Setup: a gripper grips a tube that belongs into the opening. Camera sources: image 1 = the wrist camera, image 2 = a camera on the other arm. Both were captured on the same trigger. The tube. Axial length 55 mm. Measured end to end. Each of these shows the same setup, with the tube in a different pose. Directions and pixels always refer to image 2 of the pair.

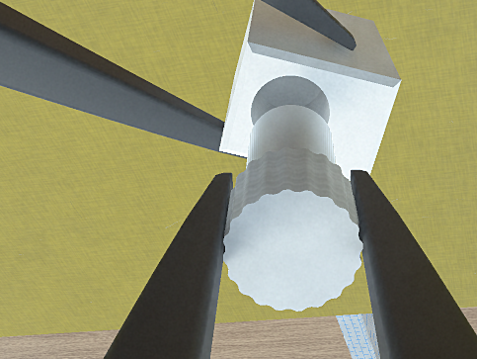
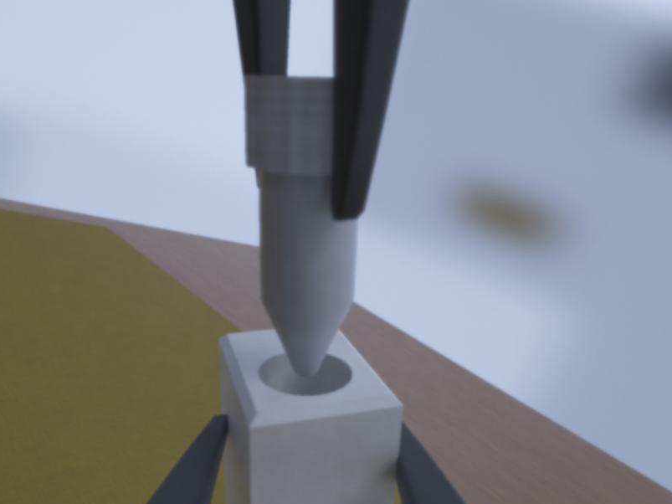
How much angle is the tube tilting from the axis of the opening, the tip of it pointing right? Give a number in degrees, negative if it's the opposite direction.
0

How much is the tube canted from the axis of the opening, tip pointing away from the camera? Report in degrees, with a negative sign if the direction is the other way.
0

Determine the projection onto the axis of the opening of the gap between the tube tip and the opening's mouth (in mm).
0.2 mm

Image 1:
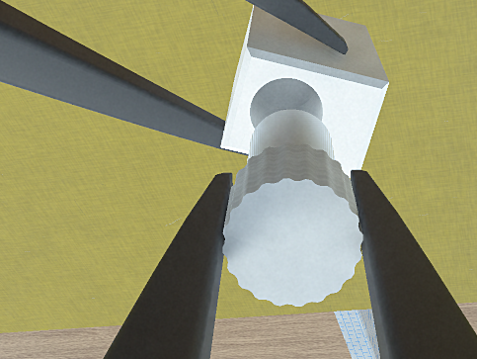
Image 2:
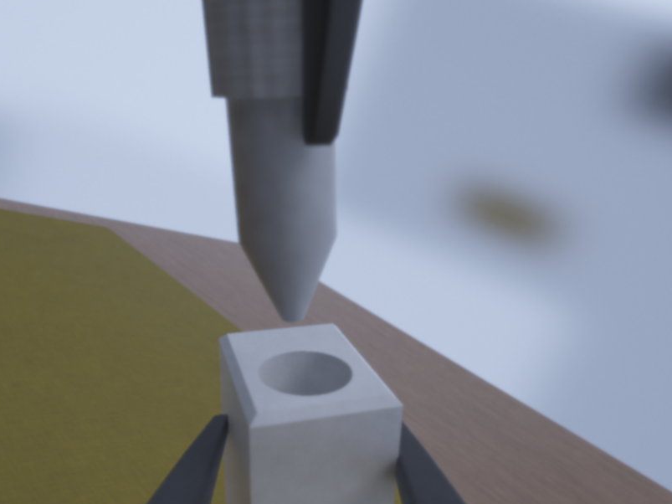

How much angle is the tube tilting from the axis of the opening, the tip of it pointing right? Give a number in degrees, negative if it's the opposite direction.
3

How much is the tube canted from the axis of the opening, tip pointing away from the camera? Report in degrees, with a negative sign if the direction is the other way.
2

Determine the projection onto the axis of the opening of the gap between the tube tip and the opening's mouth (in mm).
12.0 mm
